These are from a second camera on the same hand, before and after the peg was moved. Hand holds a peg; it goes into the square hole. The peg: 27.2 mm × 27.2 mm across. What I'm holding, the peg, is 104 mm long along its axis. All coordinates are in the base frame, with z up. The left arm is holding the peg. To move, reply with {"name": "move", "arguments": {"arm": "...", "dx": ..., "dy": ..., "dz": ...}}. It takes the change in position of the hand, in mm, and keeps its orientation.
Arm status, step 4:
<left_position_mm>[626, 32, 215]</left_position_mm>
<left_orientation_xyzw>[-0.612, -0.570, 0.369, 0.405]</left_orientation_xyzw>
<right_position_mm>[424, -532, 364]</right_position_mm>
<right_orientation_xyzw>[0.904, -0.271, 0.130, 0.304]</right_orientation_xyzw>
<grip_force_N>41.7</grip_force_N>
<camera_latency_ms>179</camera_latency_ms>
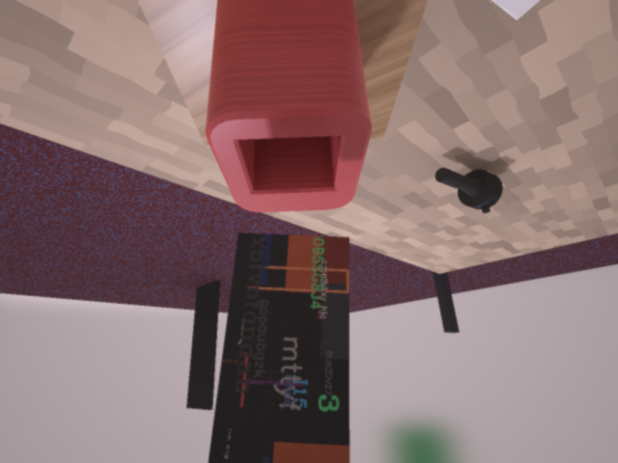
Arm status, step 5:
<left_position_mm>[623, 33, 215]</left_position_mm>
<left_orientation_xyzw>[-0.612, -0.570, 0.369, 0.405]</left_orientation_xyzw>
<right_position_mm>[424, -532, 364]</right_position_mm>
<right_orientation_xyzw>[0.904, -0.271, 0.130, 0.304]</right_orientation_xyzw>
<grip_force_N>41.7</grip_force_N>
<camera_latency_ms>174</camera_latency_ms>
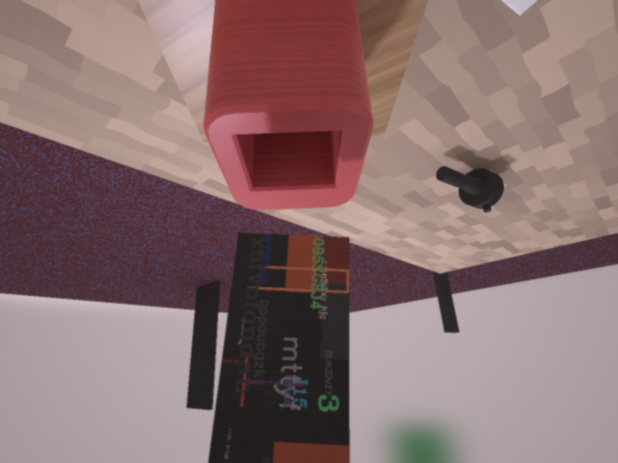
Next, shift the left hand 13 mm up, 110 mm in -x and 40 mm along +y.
{"name": "move", "arguments": {"arm": "left", "dx": -110, "dy": 40, "dz": 13}}

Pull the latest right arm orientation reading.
[0.904, -0.271, 0.130, 0.304]
